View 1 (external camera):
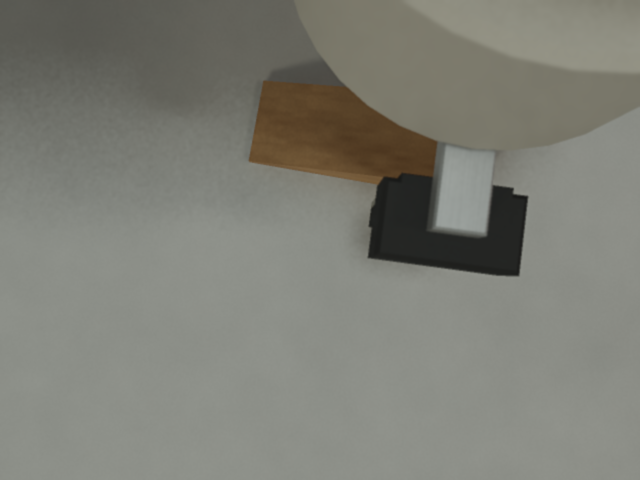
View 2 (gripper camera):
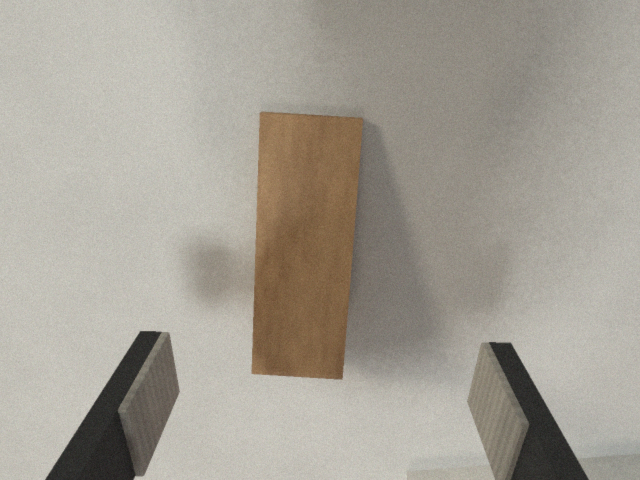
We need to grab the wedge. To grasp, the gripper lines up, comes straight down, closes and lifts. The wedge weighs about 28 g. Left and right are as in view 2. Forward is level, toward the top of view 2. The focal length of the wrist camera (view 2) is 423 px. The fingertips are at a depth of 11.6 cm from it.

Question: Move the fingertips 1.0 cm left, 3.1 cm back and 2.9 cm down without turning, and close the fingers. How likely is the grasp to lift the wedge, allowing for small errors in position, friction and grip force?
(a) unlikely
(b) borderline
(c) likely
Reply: b

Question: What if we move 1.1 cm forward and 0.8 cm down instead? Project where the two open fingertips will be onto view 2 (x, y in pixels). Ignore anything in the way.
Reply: (179, 313) and (470, 322)

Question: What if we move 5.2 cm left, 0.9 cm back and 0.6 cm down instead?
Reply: (16, 368) and (286, 378)
